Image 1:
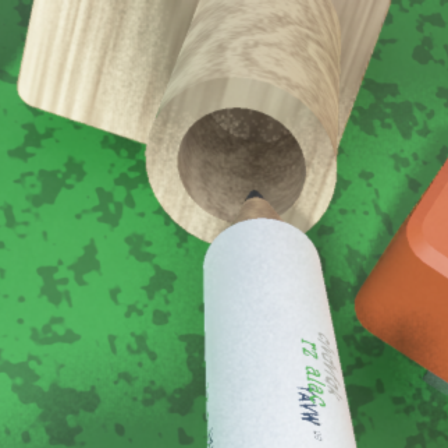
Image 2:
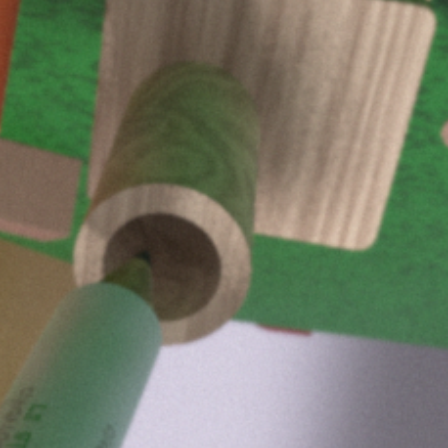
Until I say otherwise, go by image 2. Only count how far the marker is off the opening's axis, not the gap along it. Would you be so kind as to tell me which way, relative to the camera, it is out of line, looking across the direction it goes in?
Toward the camera
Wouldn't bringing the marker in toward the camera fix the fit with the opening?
No
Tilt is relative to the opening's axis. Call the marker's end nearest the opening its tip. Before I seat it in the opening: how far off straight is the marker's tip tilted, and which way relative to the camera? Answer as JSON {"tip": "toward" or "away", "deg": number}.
{"tip": "toward", "deg": 3}
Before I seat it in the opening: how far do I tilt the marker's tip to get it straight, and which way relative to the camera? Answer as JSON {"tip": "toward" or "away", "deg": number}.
{"tip": "away", "deg": 3}
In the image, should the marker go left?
No
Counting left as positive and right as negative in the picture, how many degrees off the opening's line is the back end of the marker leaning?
6°
